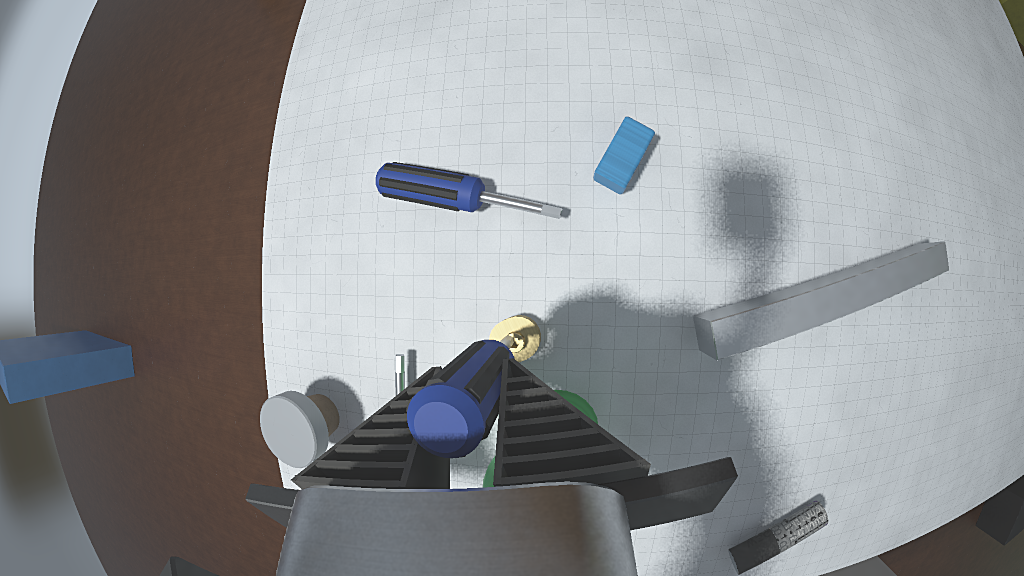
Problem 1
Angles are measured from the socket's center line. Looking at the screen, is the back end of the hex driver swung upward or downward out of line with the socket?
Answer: downward
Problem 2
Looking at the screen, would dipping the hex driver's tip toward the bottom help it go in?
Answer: Yes
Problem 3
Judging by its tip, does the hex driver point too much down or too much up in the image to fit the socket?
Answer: up
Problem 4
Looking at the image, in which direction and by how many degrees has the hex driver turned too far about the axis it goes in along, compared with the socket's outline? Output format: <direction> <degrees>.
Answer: clockwise 16.5
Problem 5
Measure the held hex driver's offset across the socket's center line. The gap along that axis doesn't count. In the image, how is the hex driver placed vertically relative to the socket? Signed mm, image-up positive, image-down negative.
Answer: +2.8 mm
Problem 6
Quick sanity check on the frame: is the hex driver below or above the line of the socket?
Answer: Above
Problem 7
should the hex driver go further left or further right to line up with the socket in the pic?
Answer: further right
